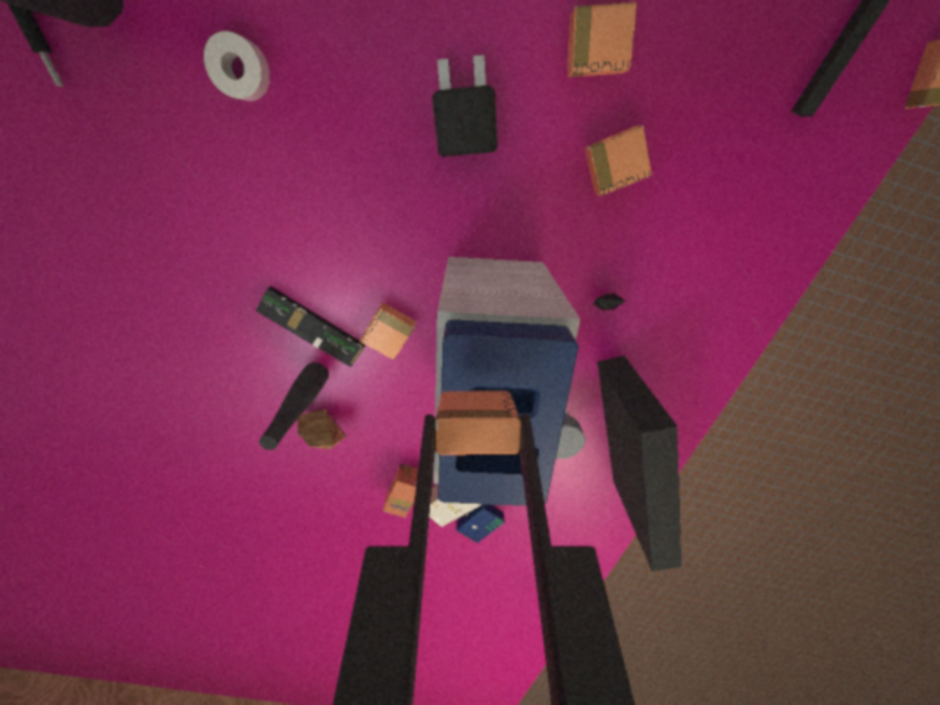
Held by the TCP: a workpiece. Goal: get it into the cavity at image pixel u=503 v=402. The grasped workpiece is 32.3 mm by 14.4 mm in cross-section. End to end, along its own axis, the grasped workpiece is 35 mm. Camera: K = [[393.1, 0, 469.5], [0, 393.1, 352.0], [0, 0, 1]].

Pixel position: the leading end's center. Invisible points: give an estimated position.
(475, 406)

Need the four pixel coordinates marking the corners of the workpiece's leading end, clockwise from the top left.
(441, 392), (509, 392), (508, 419), (442, 419)

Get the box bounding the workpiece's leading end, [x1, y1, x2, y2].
[441, 392, 509, 419]

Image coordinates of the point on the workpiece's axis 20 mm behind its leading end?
(476, 422)

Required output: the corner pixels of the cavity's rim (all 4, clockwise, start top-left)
(472, 388), (537, 392), (533, 416), (470, 413)

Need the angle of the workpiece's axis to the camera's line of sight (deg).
19°

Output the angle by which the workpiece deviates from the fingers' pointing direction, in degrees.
26°

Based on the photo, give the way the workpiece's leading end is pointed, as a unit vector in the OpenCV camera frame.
[-0.01, -0.19, 0.98]

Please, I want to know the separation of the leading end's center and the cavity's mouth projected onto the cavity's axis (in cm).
1.91 cm

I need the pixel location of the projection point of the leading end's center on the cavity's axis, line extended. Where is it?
(506, 425)

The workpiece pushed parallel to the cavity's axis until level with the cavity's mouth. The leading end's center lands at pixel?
(475, 384)

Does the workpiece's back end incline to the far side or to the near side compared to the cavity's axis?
Near side

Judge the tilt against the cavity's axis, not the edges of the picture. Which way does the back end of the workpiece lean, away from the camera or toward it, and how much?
Toward the camera, 16 degrees.

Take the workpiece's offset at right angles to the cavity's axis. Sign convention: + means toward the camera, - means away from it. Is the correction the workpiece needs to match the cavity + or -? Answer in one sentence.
The correction is -.

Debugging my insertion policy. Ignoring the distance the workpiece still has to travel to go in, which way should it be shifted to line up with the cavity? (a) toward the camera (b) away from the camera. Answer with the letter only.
b

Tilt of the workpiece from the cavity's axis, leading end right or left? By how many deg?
Left, 2°

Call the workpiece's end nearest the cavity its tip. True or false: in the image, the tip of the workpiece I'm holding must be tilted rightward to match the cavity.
True

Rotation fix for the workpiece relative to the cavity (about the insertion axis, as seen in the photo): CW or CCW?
CW

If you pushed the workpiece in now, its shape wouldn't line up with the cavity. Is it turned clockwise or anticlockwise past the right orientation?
It's turned anticlockwise past it.

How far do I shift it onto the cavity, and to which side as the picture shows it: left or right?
13.7 mm to the right
